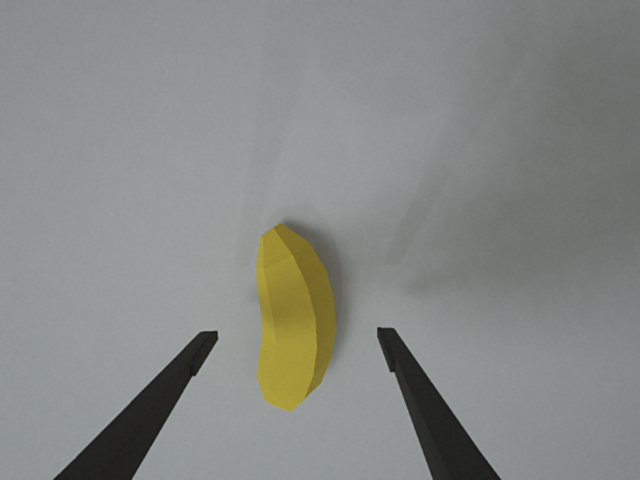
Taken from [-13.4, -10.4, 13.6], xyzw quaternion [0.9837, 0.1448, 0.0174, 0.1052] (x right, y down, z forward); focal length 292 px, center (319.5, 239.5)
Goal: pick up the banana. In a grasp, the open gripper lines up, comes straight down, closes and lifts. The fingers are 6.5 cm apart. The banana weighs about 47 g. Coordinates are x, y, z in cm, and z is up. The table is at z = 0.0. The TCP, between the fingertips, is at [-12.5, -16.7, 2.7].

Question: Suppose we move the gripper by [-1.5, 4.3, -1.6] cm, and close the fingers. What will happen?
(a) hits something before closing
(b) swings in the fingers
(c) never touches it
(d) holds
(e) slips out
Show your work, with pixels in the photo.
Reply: Open fingertips: [218, 219] and [368, 216]
Their height above the table: 1.1 cm
Way in: clear.
Between the pads: nothing. They close 0.3 cm to the side of it.
Answer: c

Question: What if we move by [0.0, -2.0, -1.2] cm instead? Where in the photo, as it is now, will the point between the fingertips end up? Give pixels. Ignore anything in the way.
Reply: [287, 355]

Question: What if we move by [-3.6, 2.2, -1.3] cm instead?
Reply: [233, 251]

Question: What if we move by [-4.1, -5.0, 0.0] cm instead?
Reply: [174, 407]

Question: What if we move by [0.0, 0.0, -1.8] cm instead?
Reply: [300, 313]

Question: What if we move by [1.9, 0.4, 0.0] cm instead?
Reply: [345, 337]
